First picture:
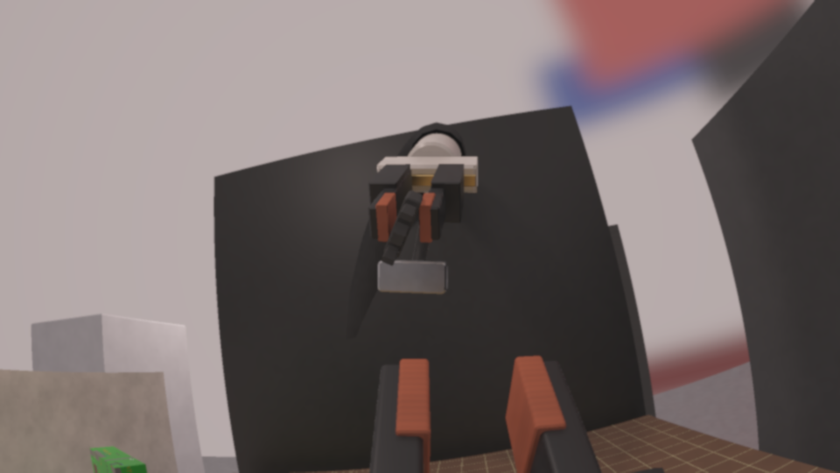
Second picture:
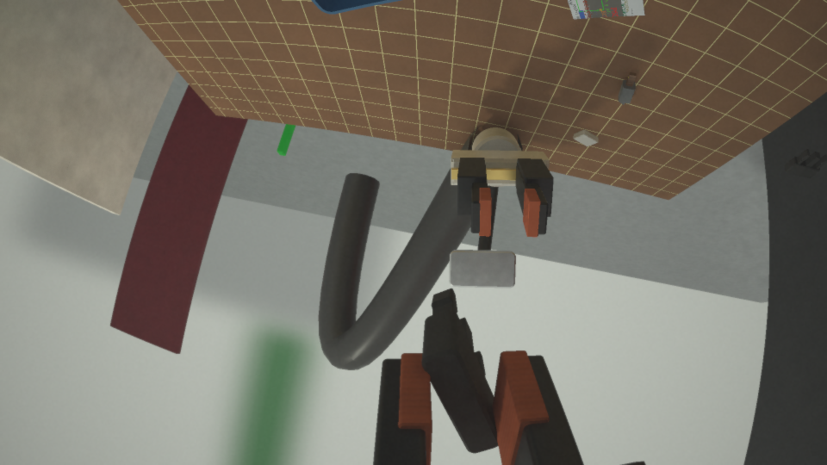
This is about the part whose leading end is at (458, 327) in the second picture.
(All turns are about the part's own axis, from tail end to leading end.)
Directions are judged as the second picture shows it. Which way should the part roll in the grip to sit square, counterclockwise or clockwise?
clockwise
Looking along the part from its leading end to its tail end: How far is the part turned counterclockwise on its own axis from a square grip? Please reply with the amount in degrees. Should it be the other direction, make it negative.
-24
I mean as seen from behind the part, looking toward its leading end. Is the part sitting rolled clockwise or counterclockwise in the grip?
counterclockwise
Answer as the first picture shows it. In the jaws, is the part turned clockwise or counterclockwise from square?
clockwise
